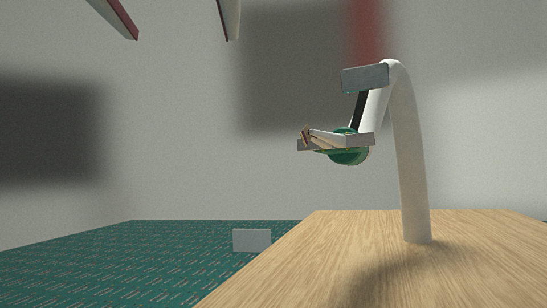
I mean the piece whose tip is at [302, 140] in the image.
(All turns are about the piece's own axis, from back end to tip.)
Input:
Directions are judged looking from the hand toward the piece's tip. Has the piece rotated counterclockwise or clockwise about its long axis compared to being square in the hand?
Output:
Clockwise
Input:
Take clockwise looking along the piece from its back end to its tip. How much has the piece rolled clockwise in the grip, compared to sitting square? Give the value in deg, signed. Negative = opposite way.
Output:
10
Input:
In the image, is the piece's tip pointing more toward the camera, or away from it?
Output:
Toward
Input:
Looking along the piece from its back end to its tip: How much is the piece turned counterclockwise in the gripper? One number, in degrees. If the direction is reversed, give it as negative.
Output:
-10
